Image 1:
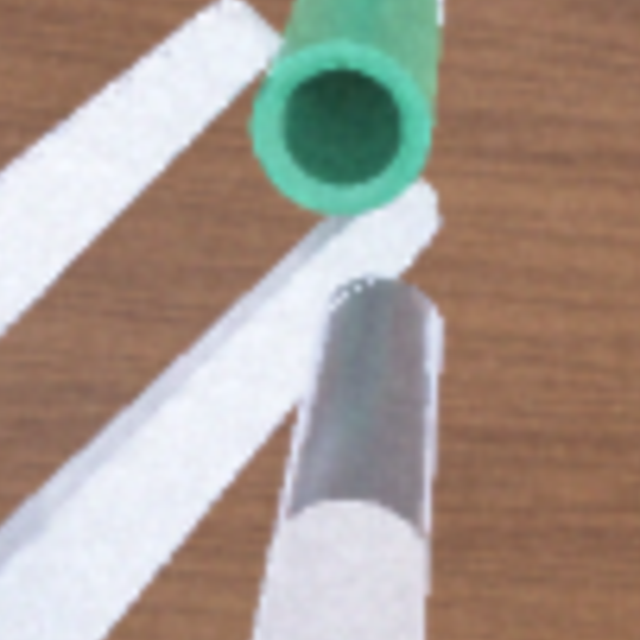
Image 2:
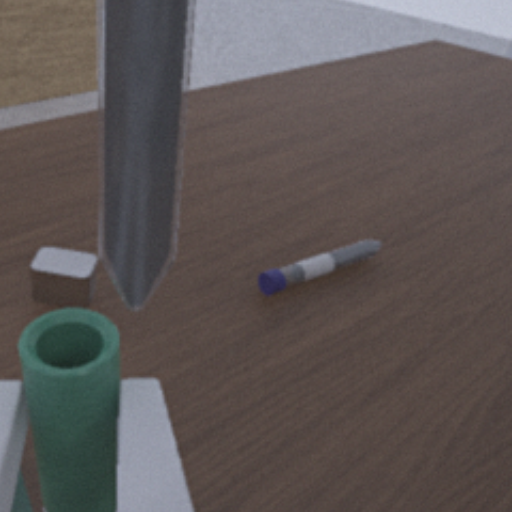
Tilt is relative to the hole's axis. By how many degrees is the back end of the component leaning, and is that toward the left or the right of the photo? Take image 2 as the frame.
2°, toward the right.

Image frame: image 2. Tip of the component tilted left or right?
Left

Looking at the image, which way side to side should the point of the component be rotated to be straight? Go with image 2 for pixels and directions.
Right

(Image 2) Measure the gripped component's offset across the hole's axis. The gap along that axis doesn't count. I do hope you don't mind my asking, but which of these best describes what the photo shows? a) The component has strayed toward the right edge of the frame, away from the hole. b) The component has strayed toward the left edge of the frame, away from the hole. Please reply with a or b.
a

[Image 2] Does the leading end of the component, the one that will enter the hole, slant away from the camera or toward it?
away

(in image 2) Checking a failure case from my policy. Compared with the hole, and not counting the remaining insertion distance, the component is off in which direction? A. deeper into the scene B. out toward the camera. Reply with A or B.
B

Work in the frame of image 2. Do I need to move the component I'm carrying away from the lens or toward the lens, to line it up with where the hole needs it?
I need to move it away from the lens.

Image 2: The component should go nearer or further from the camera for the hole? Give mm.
Further, 5.2 mm.
